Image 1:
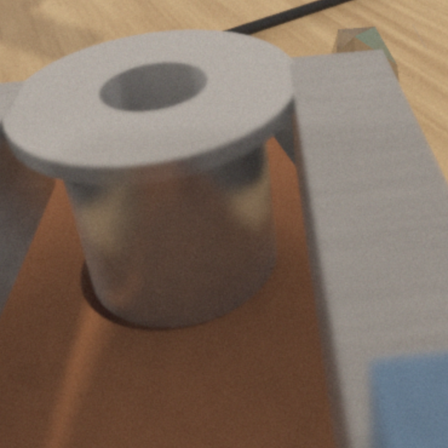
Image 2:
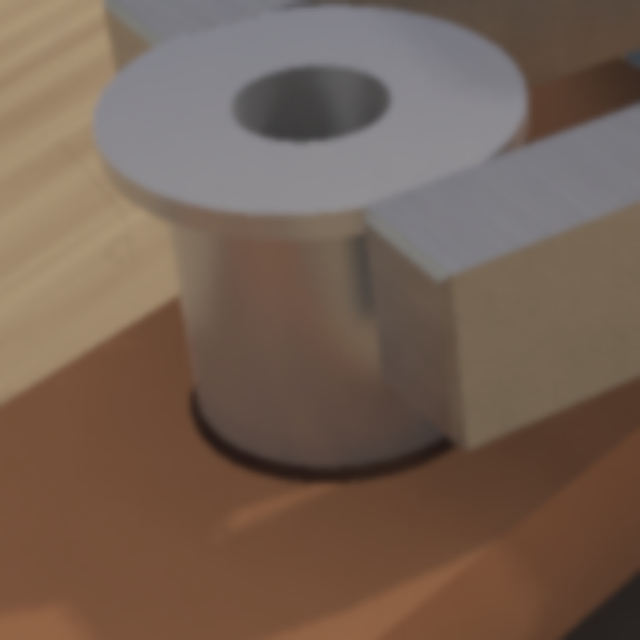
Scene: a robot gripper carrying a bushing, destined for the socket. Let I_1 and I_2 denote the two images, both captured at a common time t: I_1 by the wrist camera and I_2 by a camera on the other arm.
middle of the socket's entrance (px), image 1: (179, 256)
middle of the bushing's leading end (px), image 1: (185, 256)
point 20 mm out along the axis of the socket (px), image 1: (153, 119)
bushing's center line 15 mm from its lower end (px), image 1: (167, 156)
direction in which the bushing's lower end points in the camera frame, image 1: [0.07, 0.87, 0.50]
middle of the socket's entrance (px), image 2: (345, 388)
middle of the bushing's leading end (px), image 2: (343, 378)
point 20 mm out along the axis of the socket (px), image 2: (315, 165)
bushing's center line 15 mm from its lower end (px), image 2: (324, 214)
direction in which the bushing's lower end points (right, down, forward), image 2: [0.01, 0.75, 0.67]
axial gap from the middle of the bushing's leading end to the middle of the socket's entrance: 0 mm
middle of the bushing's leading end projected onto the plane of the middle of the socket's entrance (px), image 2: (344, 381)
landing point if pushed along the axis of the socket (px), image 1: (186, 258)
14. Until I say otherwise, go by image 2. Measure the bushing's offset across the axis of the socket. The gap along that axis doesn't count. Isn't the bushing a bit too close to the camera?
No
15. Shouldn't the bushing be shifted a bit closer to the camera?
Yes
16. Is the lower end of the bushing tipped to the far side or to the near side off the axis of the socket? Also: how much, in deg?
0°
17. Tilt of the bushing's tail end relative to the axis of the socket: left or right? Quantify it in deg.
1° right
